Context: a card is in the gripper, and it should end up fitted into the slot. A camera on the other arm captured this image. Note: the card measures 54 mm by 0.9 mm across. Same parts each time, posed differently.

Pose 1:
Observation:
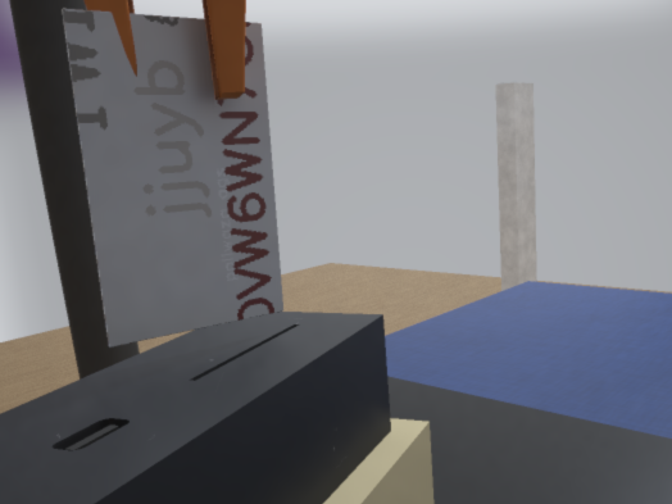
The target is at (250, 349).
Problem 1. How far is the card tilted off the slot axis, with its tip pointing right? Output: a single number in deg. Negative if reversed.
-1
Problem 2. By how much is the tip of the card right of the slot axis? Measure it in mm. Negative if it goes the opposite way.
-13
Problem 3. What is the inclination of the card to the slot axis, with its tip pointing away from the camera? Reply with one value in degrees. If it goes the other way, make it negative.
1
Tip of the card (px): (203, 327)
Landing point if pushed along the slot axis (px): (205, 346)

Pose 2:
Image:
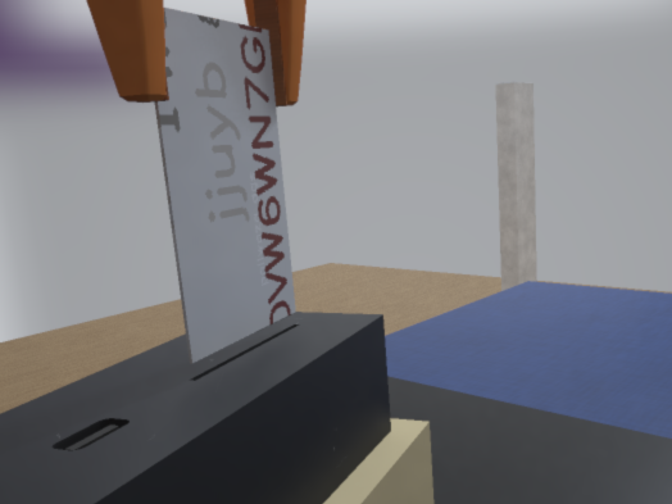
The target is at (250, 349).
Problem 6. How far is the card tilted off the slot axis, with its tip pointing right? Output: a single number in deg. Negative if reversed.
0
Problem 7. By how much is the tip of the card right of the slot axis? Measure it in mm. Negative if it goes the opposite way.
0
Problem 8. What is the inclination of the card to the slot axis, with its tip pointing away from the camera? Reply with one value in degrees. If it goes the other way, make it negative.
0
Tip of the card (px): (249, 335)
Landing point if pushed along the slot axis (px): (250, 349)

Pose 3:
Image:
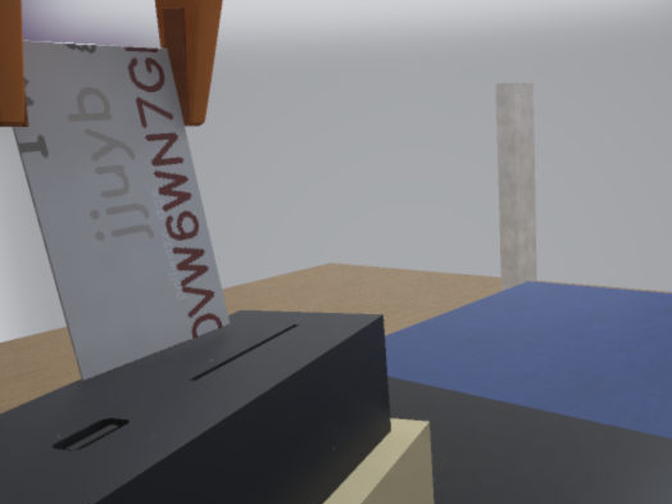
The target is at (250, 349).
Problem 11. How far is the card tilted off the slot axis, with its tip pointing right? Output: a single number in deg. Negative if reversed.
6
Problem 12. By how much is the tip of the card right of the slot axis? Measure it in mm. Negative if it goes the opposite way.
-24
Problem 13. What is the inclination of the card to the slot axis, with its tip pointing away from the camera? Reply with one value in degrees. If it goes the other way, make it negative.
-4
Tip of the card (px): (163, 349)
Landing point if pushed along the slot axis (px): (164, 352)

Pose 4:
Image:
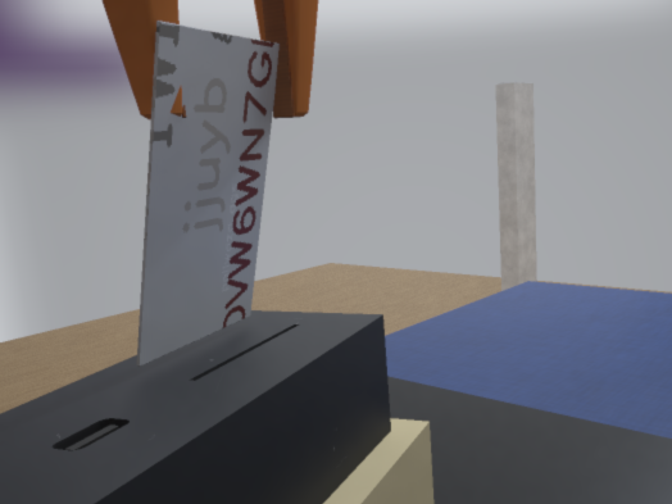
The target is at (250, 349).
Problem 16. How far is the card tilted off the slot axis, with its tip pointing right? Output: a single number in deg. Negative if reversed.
-11
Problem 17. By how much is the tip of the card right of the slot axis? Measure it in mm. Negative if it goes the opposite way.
-14
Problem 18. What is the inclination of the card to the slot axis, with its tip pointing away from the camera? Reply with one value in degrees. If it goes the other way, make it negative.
8
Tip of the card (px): (199, 338)
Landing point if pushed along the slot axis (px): (201, 346)

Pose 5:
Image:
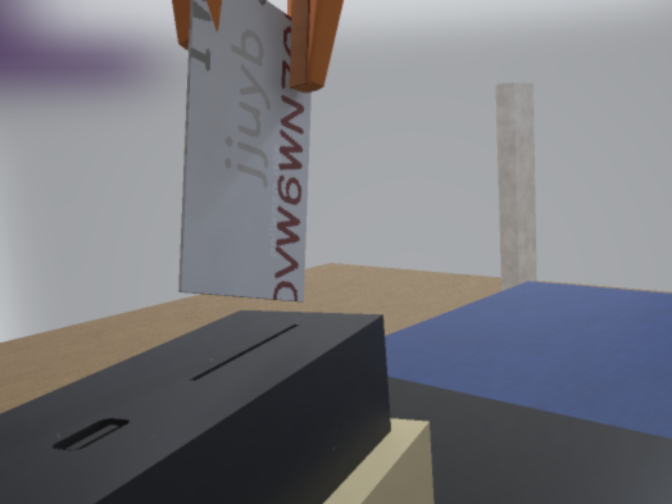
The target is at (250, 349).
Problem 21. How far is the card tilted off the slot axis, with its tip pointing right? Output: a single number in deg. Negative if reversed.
-8
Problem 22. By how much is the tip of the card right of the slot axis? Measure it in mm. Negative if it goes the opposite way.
1
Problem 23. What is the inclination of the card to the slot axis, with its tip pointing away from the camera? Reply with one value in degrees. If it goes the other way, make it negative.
-13
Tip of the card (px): (248, 297)
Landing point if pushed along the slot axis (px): (254, 351)
